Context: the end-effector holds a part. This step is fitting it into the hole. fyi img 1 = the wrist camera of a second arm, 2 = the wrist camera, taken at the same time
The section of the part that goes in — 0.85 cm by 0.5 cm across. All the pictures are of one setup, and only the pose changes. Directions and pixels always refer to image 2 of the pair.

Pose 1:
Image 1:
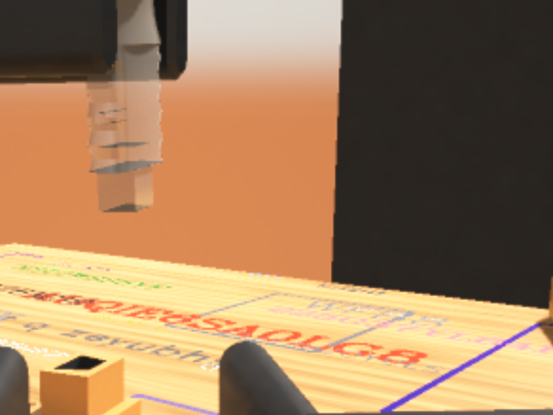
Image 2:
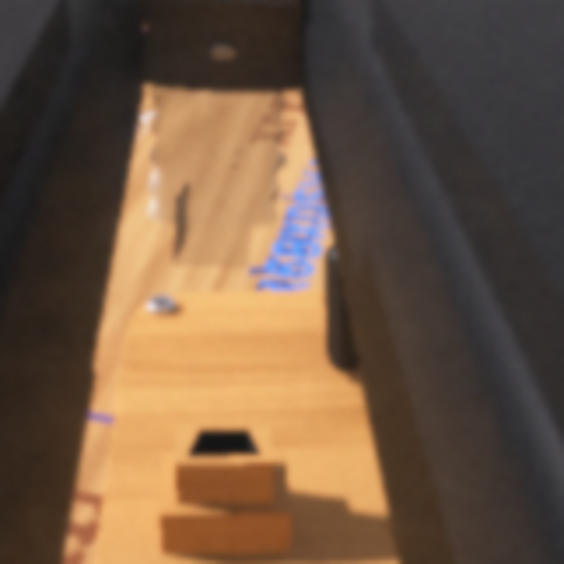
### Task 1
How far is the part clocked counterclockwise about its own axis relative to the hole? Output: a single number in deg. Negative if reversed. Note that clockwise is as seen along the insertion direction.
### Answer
0
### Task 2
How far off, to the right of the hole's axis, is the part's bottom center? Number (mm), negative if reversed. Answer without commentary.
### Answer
-1.0
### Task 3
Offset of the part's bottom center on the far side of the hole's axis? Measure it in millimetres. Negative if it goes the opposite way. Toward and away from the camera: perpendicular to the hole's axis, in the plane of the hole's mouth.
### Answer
7.1
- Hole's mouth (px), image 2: [223, 442]
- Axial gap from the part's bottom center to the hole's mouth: 23.0 mm

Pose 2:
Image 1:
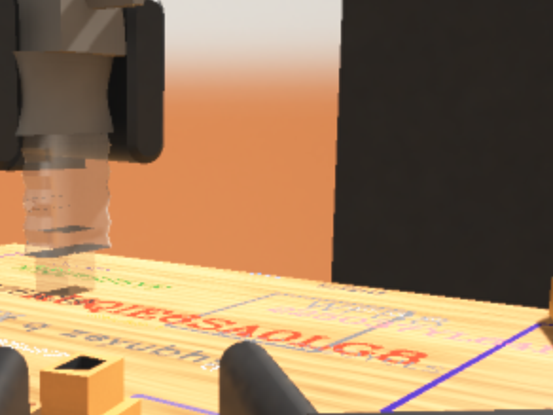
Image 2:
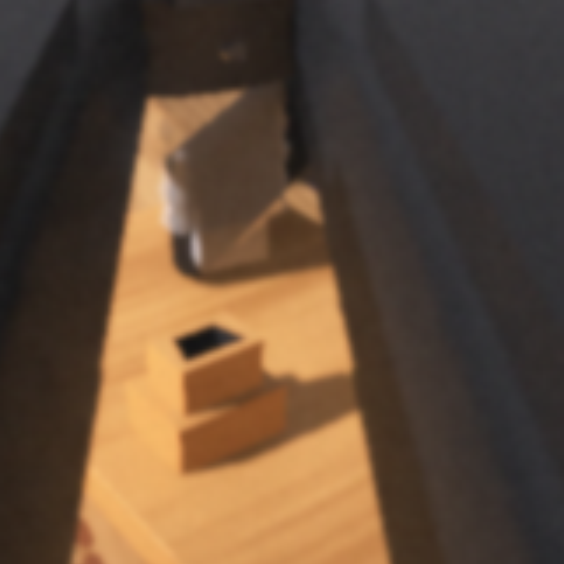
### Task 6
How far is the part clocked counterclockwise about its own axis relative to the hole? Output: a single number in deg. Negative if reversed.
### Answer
-12
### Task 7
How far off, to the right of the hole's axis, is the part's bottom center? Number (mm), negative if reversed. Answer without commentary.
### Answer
2.6
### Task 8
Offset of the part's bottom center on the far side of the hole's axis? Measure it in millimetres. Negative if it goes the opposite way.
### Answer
1.1
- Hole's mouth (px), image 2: [204, 340]
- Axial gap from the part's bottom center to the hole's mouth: 11.3 mm

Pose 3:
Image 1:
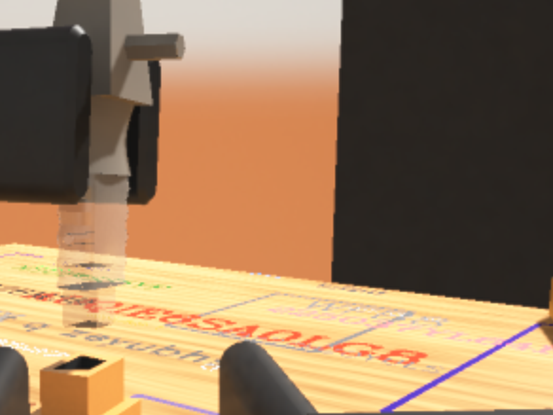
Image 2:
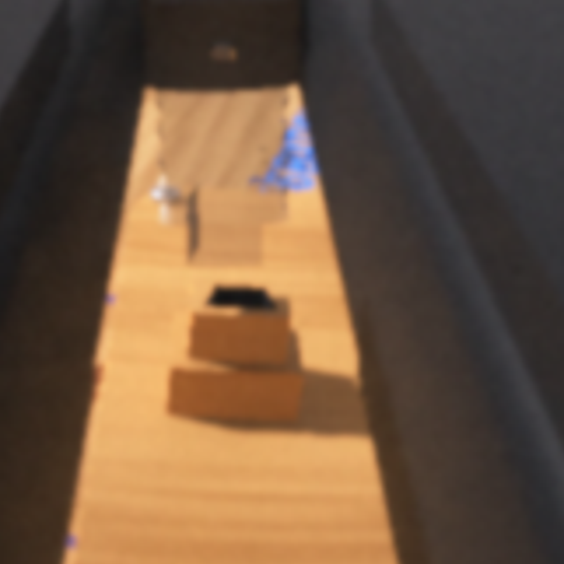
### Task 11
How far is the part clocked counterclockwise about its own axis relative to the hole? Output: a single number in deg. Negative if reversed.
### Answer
1
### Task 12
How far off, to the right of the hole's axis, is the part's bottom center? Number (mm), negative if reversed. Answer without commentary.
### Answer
-2.2
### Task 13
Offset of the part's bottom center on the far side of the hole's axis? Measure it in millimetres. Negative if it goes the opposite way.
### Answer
0.1
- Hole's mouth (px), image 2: [240, 297]
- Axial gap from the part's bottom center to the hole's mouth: 5.4 mm

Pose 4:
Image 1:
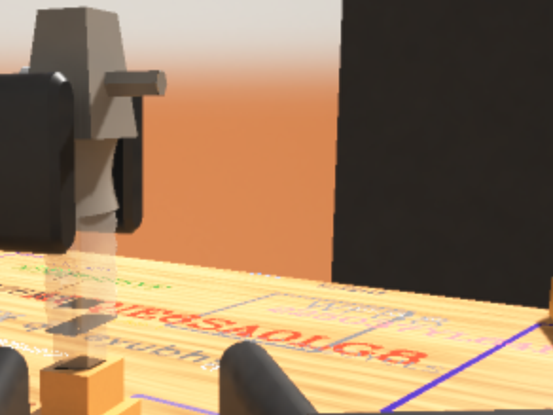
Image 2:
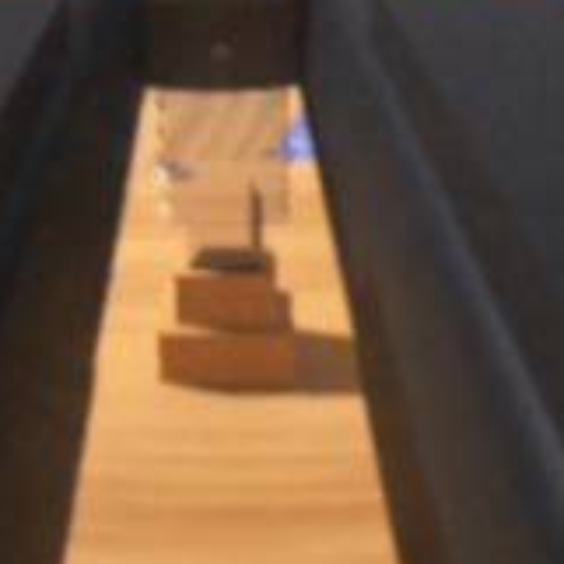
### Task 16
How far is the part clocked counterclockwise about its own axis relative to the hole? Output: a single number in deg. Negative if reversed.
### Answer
0
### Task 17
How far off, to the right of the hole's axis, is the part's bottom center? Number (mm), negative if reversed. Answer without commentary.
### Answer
0.0
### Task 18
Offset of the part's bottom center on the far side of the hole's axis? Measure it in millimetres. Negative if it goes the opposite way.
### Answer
0.0
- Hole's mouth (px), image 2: [226, 258]
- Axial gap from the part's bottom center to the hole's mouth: 0.2 mm

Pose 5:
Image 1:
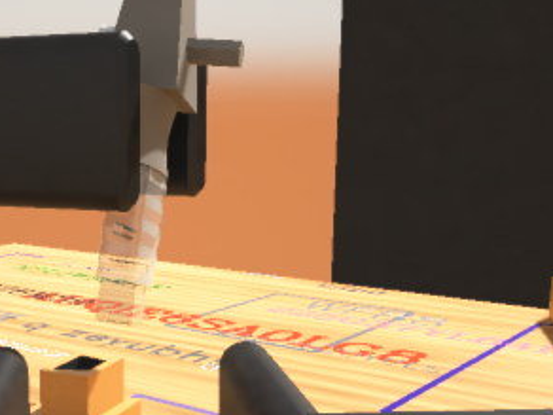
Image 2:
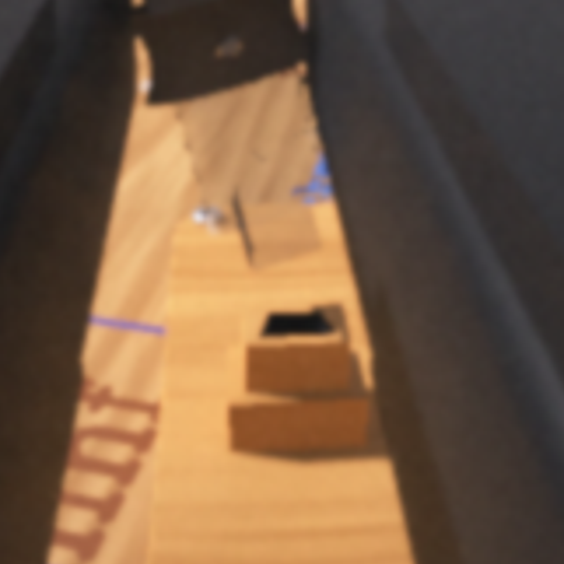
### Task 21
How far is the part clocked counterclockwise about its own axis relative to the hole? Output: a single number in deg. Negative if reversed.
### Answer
10
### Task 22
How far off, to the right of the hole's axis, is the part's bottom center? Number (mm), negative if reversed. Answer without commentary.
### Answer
-1.6
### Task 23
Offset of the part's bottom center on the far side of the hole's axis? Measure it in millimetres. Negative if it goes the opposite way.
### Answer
5.4
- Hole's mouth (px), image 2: [296, 323]
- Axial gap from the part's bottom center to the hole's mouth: 6.4 mm

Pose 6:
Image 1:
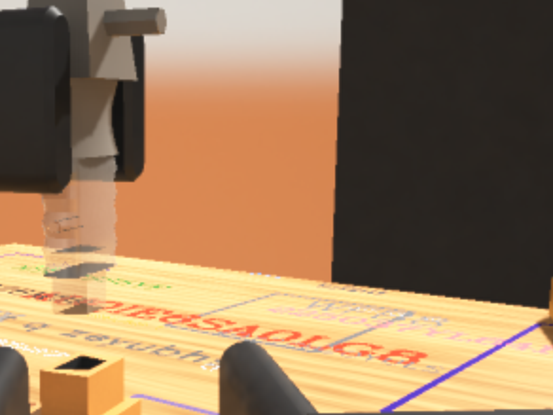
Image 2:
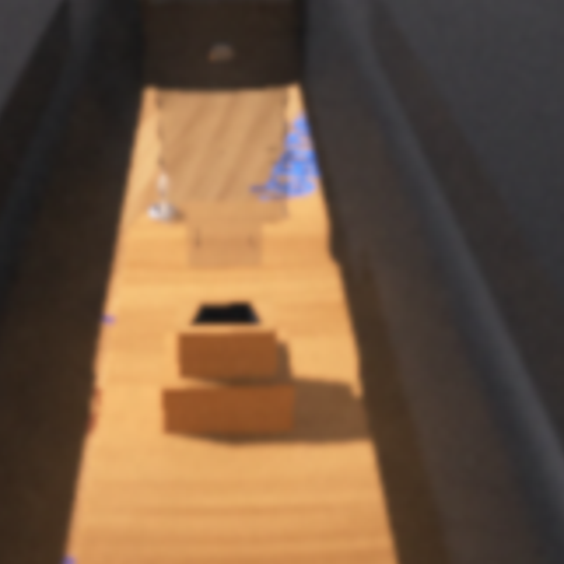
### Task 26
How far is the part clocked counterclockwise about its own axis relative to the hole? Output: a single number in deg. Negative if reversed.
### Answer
0
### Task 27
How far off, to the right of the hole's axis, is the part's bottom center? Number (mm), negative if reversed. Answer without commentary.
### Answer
0.0
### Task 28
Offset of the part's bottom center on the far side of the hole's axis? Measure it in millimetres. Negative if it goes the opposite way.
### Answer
0.0
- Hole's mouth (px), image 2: [226, 313]
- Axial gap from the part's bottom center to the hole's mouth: 8.1 mm
